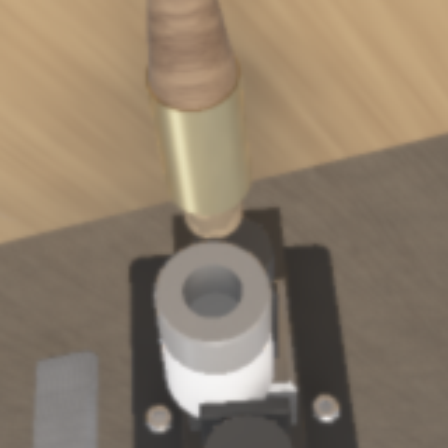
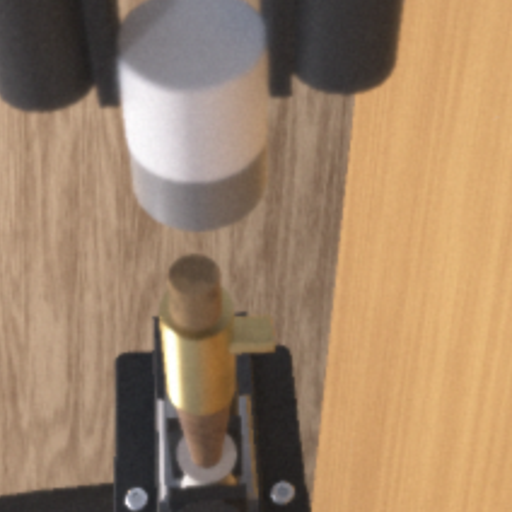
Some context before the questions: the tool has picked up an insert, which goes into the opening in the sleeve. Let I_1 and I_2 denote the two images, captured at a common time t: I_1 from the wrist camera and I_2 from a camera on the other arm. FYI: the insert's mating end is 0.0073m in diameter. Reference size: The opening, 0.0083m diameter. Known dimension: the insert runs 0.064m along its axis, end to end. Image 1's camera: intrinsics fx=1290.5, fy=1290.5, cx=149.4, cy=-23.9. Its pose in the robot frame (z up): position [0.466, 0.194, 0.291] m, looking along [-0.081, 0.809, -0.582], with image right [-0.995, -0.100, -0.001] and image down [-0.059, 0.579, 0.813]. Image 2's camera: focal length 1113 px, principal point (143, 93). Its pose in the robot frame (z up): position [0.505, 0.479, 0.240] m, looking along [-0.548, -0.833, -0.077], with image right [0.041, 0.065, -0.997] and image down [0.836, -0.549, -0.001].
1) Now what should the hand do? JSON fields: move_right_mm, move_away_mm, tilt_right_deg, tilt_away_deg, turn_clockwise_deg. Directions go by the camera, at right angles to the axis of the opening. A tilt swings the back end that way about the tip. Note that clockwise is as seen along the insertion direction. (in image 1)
{"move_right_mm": -1.0, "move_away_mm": 1.6, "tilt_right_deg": 2, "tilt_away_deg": 0, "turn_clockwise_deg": 0}
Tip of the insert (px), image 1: (213, 214)
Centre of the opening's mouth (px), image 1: (212, 290)
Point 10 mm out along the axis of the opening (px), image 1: (208, 252)
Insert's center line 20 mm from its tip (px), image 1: (199, 118)
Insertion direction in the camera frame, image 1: [0.08, 0.68, 0.73]
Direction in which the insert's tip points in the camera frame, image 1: [0.12, 0.68, 0.73]
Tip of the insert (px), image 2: (193, 274)
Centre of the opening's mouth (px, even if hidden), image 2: (199, 179)
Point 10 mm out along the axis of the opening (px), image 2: (202, 228)
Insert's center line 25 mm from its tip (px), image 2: (200, 373)
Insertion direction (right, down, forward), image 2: [-0.07, -0.69, -0.72]
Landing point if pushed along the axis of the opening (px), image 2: (186, 173)
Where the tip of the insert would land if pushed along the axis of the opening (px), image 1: (220, 300)
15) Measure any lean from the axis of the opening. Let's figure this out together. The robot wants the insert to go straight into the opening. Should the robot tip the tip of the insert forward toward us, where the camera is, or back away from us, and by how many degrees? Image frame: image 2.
Forward toward us, 2 degrees.
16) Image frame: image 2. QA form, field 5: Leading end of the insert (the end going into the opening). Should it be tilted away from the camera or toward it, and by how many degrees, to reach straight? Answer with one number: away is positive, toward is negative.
-2°
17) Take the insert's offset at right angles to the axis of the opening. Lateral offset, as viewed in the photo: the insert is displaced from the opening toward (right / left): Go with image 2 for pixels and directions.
Left
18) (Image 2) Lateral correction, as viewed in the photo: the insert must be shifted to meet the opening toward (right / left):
Right
